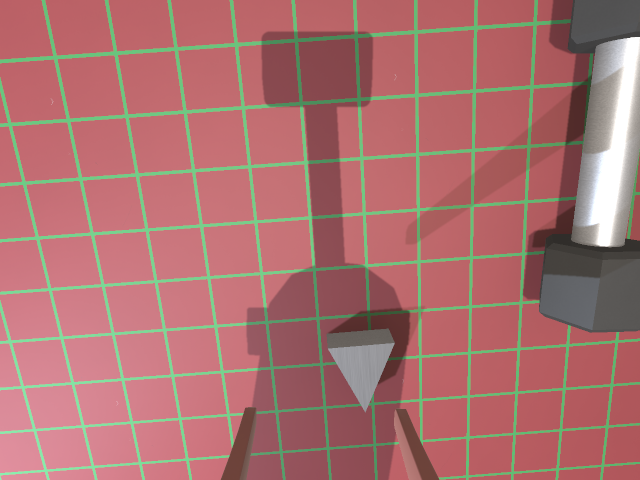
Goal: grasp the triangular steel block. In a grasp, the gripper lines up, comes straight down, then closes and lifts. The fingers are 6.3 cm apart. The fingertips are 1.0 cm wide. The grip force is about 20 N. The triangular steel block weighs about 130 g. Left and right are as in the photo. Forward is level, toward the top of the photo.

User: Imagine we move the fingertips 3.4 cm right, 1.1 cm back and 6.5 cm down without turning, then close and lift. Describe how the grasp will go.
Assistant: It's held firmly, and lifts cleanly.
